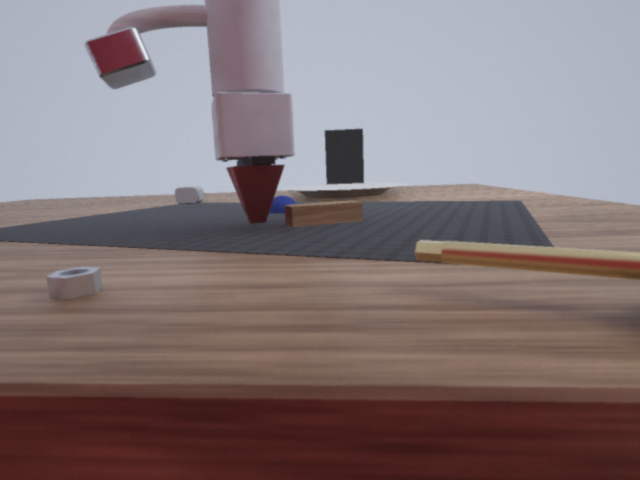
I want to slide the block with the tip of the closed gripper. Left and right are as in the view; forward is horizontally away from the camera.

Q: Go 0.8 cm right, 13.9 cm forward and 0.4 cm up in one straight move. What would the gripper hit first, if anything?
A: The dome
